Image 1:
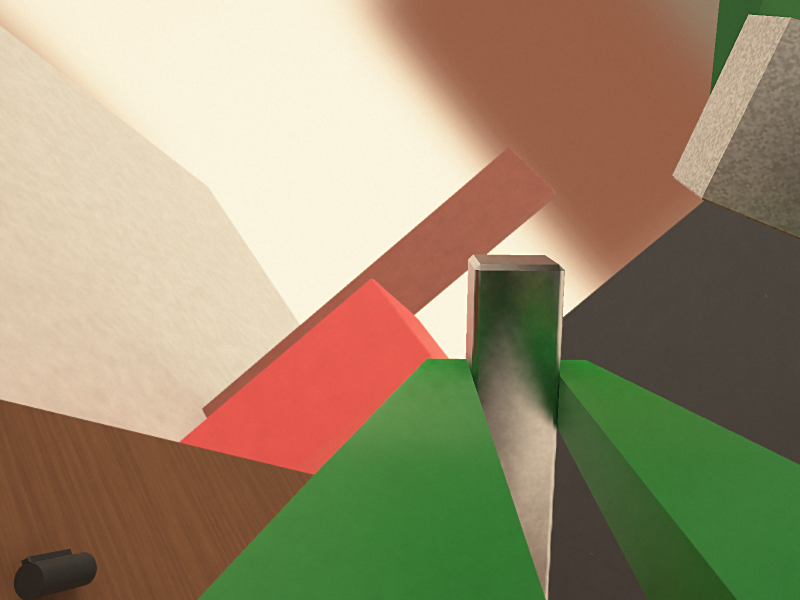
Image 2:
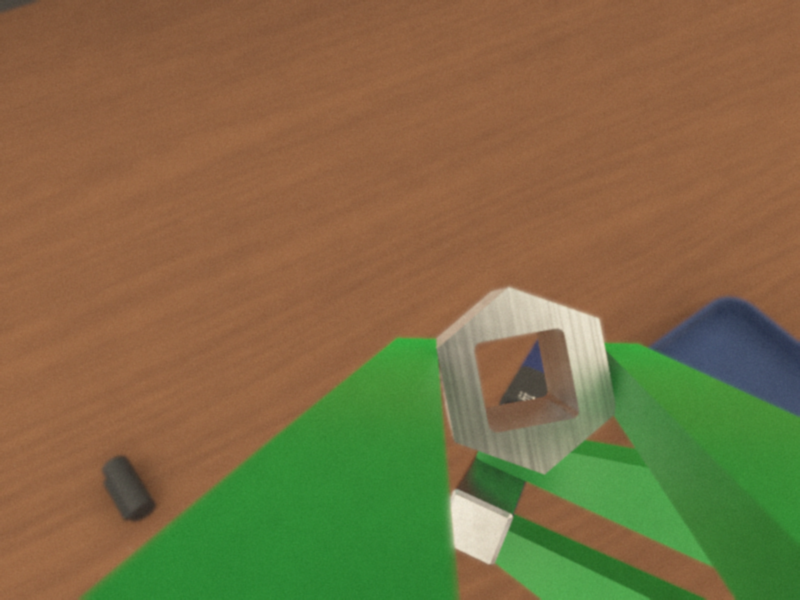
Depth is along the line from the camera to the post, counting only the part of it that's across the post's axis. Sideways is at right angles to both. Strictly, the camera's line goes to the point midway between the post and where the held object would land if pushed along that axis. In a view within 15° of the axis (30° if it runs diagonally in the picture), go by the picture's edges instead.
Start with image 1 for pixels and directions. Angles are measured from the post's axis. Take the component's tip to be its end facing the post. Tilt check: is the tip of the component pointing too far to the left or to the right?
left
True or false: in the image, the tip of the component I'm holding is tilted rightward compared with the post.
False
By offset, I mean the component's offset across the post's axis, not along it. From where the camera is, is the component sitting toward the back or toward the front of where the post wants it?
back
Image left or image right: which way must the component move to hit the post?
Image left
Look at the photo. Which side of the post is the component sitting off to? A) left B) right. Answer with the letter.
B
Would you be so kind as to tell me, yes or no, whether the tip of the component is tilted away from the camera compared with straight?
Yes
